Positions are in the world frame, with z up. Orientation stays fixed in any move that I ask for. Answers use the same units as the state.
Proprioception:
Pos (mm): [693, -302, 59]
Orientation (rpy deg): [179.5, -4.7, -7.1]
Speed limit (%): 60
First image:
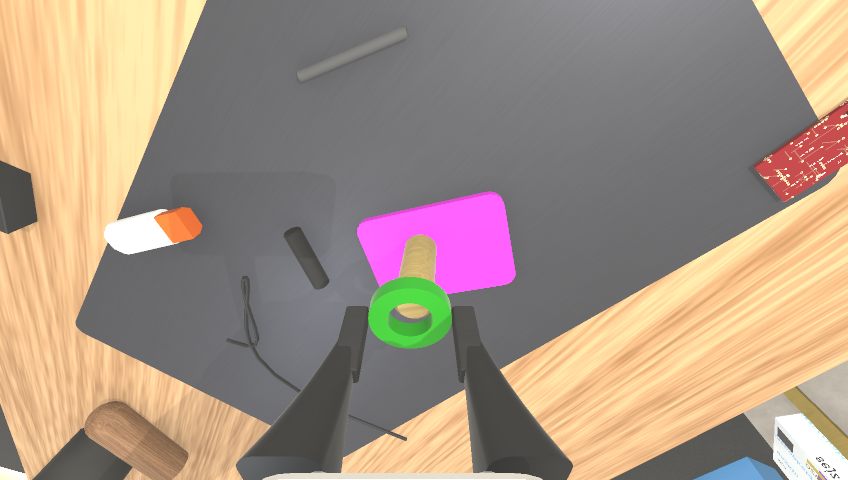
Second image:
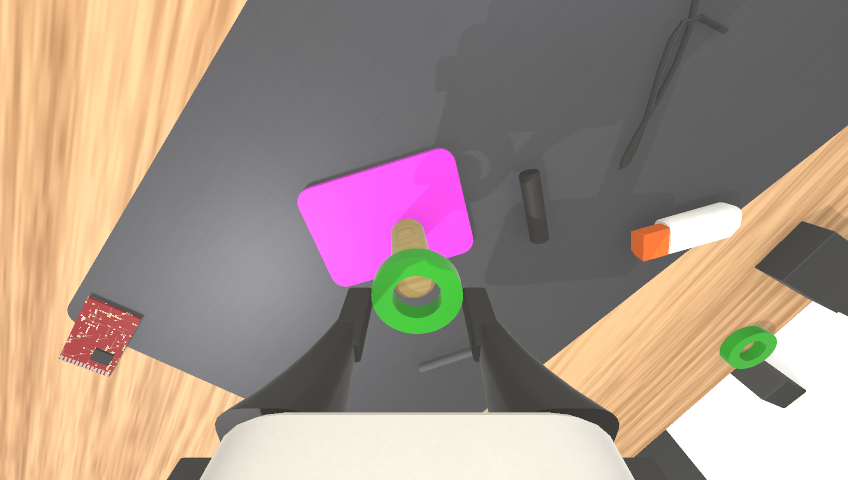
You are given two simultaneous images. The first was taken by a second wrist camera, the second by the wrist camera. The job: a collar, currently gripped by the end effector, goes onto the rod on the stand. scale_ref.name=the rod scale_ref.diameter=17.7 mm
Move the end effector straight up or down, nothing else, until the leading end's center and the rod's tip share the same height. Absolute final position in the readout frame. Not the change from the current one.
[693, -302, 57]
